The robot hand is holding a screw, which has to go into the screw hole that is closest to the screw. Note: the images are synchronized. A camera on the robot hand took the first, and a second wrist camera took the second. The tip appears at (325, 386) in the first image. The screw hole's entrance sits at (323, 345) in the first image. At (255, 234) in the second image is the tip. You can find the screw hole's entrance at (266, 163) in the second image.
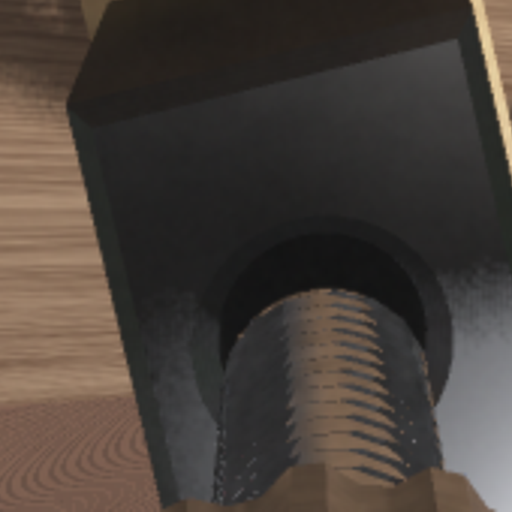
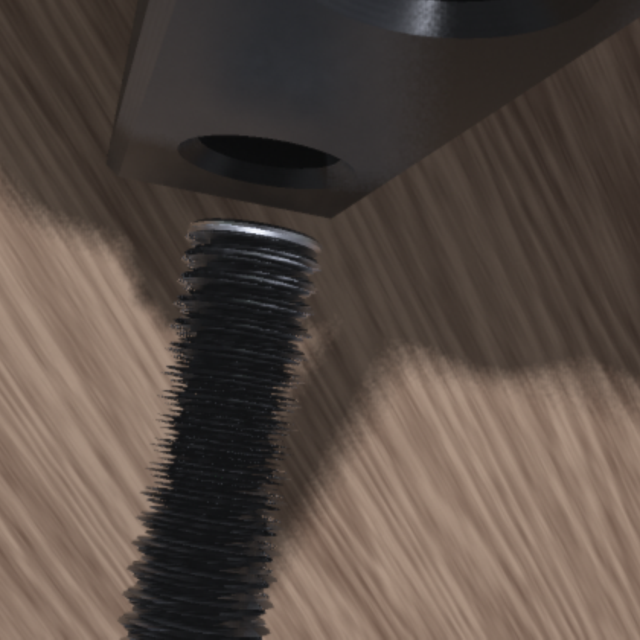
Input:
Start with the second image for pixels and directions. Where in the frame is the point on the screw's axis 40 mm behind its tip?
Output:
(196, 607)
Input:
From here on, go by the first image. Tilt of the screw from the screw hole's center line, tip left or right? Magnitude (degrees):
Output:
0 deg
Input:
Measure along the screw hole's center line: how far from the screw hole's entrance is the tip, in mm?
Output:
8.4 mm
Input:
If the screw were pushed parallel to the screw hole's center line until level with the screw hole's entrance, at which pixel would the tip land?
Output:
(323, 345)
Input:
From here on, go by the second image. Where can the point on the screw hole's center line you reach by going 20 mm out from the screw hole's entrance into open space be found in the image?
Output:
(239, 336)
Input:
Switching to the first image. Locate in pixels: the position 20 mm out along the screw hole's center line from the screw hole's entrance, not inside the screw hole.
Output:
(327, 449)
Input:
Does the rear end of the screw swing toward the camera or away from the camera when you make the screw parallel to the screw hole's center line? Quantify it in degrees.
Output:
0 deg
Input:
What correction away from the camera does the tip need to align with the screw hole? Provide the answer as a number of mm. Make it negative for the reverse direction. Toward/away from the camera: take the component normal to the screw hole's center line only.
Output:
0.0
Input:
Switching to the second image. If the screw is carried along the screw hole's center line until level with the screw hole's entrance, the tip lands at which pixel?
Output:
(266, 163)
